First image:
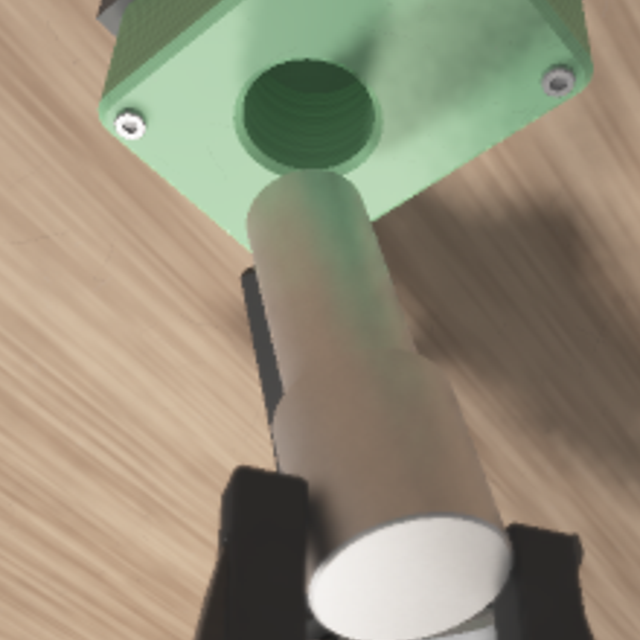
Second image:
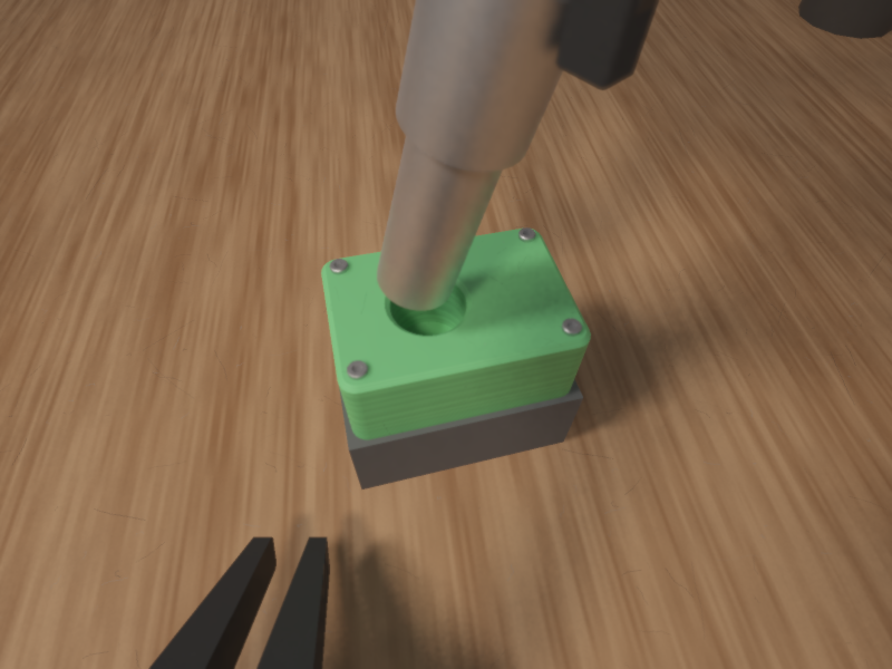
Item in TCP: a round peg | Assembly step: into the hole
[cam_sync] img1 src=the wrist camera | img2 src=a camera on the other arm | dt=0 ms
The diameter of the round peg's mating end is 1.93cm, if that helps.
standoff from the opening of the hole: 16.3 mm
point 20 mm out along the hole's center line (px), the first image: (301, 201)
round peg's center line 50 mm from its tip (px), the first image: (372, 446)
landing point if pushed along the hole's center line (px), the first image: (310, 156)
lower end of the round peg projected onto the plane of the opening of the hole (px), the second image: (417, 319)
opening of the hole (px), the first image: (308, 121)
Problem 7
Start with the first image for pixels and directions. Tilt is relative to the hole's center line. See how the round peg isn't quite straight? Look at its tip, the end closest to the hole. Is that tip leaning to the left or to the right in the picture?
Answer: Left
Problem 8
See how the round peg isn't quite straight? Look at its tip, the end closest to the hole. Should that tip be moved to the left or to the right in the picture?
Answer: Right
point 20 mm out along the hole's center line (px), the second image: (426, 250)
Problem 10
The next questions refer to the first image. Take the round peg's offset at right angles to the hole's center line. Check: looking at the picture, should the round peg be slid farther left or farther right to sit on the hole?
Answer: Farther left
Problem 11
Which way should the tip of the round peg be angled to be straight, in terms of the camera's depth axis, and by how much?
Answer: Toward the camera, 5°
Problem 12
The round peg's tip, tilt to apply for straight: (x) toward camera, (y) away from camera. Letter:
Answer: x
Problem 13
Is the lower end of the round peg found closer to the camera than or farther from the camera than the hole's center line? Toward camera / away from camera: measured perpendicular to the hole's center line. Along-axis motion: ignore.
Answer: farther
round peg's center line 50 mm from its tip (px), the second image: (472, 97)
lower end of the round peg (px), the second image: (415, 279)
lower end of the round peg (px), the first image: (305, 220)
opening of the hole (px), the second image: (428, 301)
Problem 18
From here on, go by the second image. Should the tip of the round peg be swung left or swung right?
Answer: It should be swung right.
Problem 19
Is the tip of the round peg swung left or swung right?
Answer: It's swung left.
